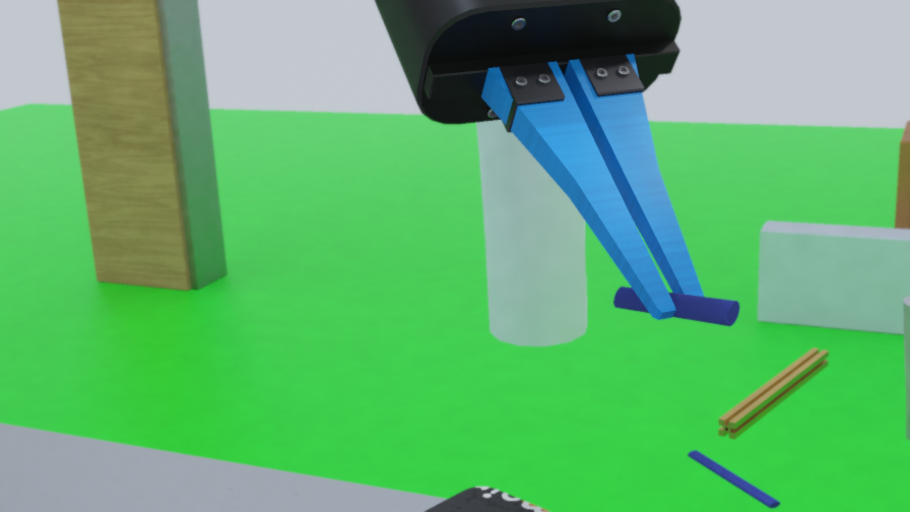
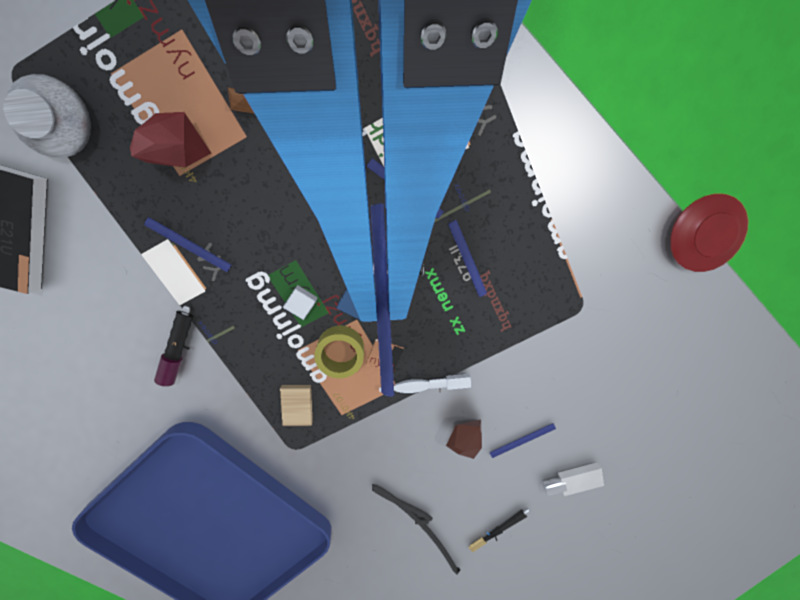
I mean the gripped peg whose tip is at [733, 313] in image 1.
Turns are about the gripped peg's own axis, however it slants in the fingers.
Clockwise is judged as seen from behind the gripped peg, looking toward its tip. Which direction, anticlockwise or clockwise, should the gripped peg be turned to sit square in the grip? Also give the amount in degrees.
29 degrees clockwise
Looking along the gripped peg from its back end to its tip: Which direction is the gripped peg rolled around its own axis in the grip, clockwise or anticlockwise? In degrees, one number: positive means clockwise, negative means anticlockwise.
-29
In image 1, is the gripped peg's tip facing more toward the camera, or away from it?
toward
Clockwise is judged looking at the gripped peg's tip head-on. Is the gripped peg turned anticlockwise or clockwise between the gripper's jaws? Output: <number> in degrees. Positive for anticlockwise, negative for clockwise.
-29
